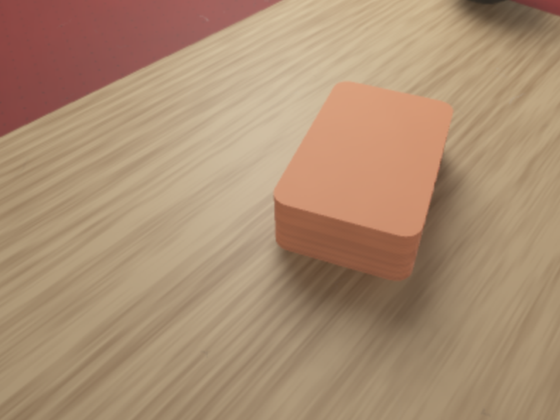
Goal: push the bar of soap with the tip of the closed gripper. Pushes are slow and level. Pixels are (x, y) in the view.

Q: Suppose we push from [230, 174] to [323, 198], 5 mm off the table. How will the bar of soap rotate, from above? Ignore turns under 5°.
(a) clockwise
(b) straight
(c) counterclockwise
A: c
